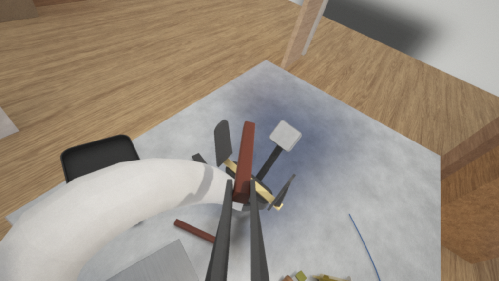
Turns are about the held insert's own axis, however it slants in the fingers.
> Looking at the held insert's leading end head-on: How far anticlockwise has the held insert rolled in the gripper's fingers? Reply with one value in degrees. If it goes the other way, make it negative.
14
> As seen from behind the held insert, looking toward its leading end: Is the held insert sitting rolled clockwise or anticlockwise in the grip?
clockwise
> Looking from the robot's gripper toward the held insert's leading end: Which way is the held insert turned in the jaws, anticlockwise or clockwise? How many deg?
clockwise, 14°
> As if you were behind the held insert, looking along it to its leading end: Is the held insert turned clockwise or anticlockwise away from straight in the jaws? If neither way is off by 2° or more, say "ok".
clockwise
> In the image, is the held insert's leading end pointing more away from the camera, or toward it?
away
